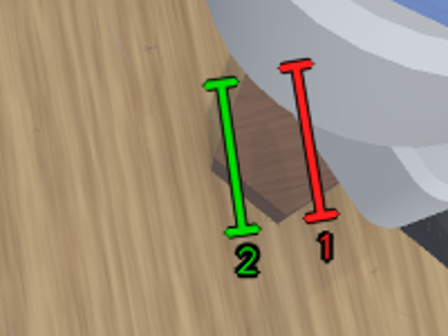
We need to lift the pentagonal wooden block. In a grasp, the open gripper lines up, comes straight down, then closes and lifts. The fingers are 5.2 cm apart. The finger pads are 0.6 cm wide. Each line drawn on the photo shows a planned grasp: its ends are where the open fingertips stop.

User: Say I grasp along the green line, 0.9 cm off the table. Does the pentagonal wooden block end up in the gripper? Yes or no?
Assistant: No
